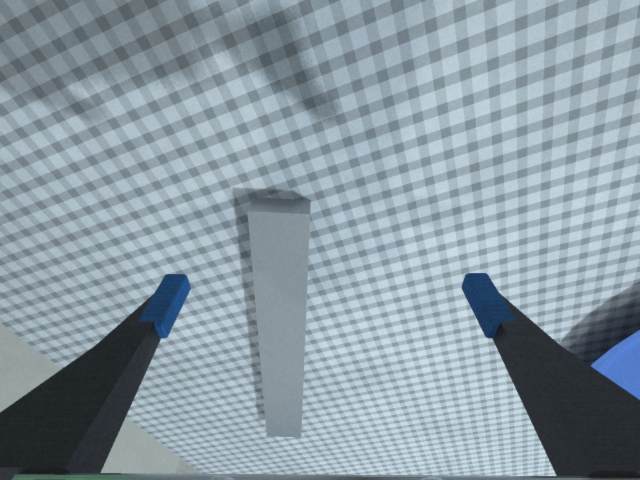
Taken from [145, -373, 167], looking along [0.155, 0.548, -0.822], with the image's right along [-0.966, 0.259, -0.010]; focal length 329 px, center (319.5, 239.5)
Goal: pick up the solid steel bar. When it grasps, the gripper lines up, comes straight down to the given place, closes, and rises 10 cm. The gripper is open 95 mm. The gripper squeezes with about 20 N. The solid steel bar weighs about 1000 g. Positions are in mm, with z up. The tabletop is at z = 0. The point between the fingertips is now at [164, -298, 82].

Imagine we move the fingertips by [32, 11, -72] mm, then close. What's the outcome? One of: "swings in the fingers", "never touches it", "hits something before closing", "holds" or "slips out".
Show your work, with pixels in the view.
Open fingertips: [190, 220] and [359, 219]
Their height above the table: 10 mm
Way in: clear.
The fingers overlap it by 6 mm from their tips.
Width at the pads: 33 mm
Once gripped, the pads press on it head-on.
Weight: about 1000 g
Center of mass: [283, 348], 116 mm horizontally from the middle of where it's gripped
That's more twist than the pads can resist.
Answer: swings in the fingers

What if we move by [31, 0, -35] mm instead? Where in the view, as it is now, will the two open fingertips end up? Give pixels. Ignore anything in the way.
[153, 241] and [363, 240]

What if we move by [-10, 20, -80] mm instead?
[268, 210] and [432, 209]
